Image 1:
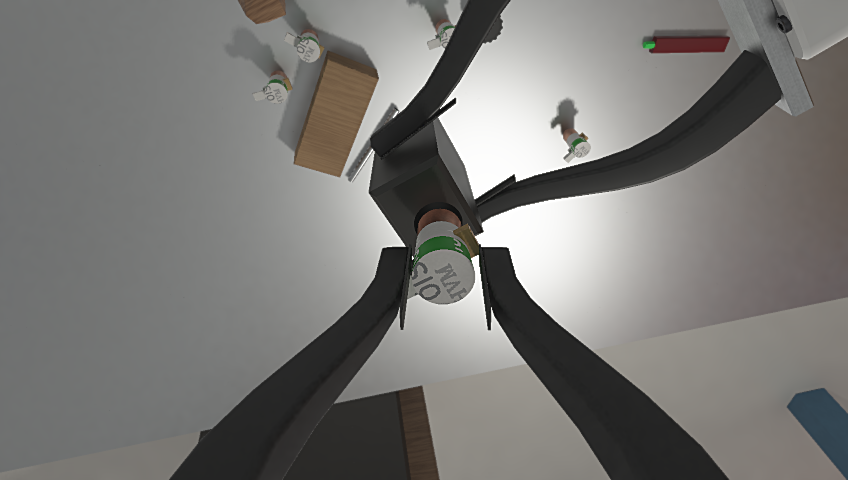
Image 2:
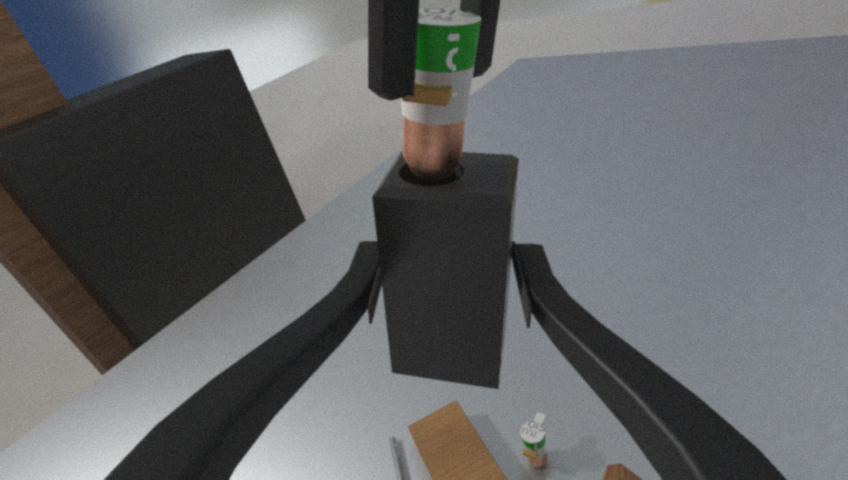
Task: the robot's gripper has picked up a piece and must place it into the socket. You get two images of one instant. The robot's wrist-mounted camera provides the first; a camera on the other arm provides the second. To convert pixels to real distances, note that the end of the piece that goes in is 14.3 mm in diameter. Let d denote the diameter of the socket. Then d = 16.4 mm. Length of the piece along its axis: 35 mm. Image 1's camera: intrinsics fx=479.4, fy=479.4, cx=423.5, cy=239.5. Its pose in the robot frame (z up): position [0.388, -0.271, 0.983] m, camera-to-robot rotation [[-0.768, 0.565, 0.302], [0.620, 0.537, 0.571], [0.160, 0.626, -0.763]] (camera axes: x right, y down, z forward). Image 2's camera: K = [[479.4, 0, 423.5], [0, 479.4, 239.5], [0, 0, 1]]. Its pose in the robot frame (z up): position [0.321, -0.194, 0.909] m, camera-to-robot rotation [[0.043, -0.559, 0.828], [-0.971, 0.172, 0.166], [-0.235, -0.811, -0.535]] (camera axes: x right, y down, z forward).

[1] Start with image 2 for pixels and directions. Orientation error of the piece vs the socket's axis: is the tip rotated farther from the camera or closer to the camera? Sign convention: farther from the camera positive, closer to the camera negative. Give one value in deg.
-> 2

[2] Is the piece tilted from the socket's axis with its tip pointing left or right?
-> Left

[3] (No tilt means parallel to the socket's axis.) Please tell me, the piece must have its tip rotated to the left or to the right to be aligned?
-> To the right.
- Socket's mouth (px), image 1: (438, 223)
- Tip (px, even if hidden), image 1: (439, 223)
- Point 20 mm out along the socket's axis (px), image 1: (442, 256)
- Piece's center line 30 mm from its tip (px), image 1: (442, 268)
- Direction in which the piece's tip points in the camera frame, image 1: [-0.01, -0.44, 0.90]
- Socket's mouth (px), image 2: (431, 171)
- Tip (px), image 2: (431, 169)
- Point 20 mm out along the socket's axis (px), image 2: (428, 90)
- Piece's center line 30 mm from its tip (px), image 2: (438, 42)
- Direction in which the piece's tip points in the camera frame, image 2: [-0.04, 0.81, 0.58]
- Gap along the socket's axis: 1 mm
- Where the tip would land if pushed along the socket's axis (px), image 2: (431, 171)
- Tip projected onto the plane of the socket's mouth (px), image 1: (439, 223)
